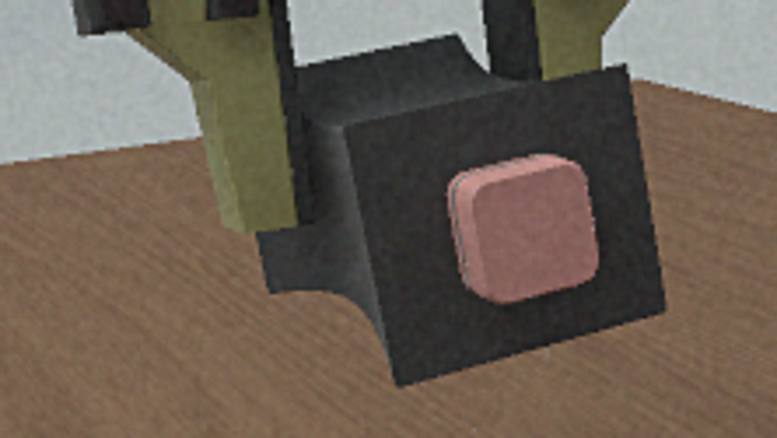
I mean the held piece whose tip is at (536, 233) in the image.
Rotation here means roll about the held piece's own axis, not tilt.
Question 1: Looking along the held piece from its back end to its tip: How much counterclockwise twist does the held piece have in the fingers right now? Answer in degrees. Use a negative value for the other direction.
-5
